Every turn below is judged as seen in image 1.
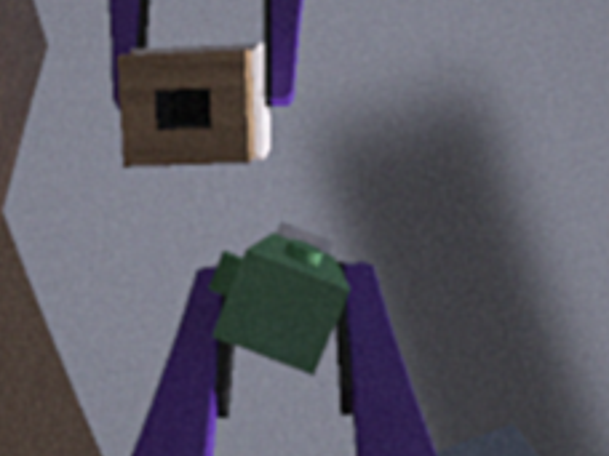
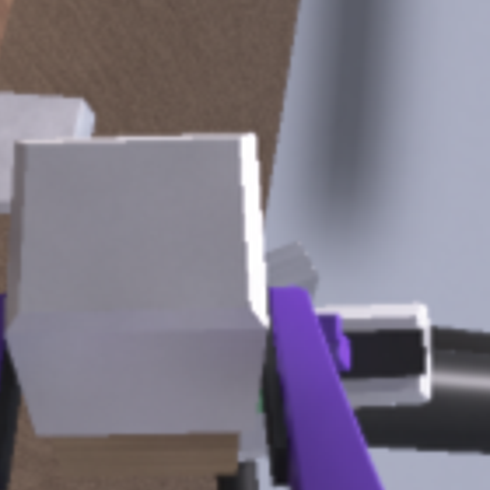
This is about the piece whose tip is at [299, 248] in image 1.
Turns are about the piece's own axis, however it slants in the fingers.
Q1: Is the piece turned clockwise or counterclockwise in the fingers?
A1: Clockwise
